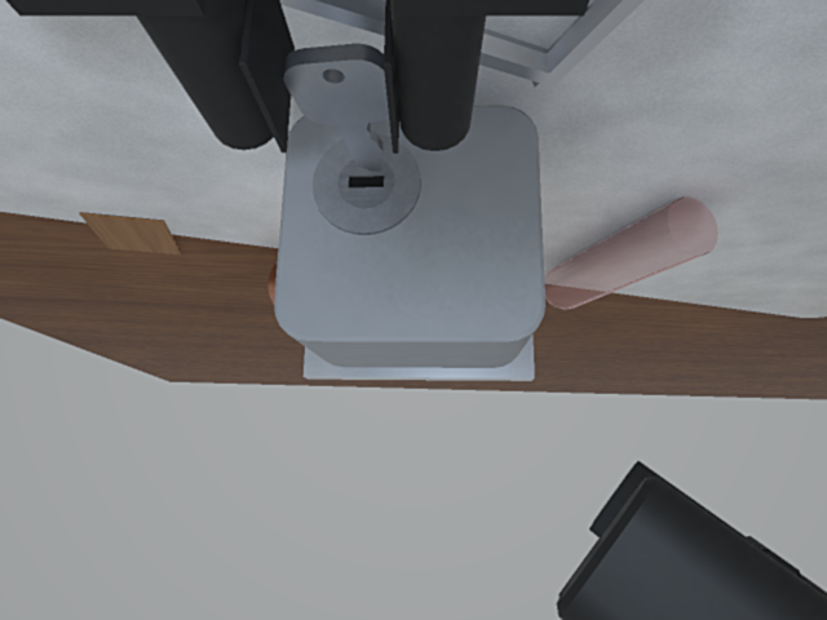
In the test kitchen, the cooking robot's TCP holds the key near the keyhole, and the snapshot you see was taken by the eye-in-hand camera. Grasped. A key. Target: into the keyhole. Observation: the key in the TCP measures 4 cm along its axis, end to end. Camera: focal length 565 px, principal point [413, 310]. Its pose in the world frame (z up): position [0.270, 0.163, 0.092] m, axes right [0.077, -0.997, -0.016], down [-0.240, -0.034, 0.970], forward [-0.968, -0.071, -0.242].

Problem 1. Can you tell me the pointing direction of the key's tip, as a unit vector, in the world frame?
[-0.97, -0.22, 0.00]
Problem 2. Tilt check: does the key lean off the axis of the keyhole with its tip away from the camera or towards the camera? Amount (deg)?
1° towards
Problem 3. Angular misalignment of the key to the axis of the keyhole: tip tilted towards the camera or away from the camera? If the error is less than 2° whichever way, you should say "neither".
neither
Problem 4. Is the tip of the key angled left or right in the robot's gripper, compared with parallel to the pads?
Right
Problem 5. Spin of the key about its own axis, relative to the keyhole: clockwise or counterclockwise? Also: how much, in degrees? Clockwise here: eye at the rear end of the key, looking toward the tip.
0°
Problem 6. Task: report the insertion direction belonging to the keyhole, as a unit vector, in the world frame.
[-0.99, -0.14, 0.00]
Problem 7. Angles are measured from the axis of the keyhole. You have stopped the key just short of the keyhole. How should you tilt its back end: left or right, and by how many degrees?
Right, 5°
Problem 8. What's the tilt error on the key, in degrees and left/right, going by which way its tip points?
5° right
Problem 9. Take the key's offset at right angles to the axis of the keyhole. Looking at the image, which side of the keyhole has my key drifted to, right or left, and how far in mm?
Right, 3 mm
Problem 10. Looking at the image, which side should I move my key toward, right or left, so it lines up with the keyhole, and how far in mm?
Left, 3 mm
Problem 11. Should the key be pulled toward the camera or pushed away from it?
pulled
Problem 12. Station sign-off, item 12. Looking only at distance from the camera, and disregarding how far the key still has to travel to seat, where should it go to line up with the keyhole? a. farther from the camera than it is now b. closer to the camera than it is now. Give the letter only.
b
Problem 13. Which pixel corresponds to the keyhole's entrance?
[366, 181]
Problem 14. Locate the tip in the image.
[376, 166]
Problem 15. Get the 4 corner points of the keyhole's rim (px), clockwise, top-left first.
[348, 176], [384, 175], [383, 187], [348, 187]
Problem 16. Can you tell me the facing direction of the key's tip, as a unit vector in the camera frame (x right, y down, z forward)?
[0.15, 0.24, 0.96]
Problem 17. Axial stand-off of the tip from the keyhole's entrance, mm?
3 mm
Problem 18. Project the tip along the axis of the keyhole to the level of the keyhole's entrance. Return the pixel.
[378, 172]
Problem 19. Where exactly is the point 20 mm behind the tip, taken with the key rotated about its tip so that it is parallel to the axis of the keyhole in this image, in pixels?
[364, 119]
